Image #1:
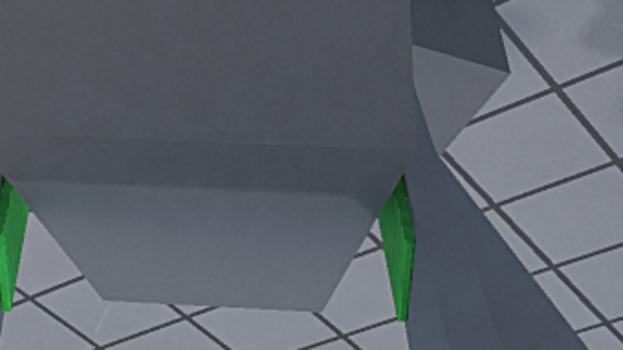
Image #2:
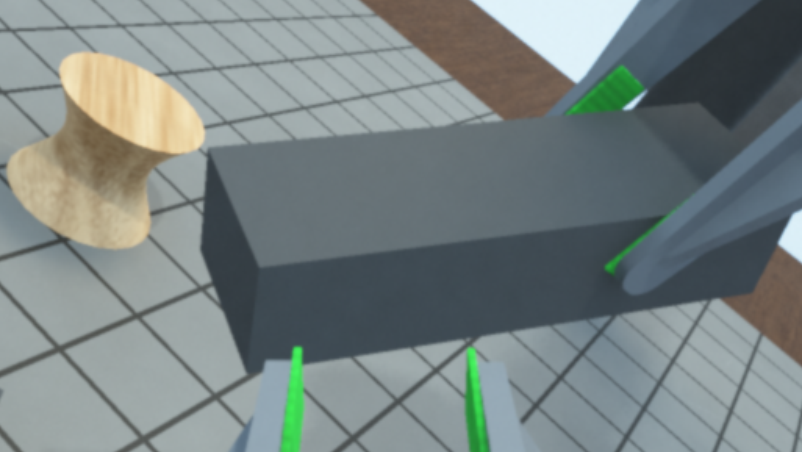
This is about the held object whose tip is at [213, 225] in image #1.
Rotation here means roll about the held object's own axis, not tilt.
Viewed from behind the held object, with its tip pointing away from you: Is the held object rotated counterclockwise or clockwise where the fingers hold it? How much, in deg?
1.7° clockwise
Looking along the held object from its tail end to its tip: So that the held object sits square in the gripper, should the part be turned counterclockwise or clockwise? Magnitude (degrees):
1.7° counterclockwise
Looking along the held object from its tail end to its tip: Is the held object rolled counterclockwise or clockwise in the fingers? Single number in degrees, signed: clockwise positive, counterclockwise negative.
1.7
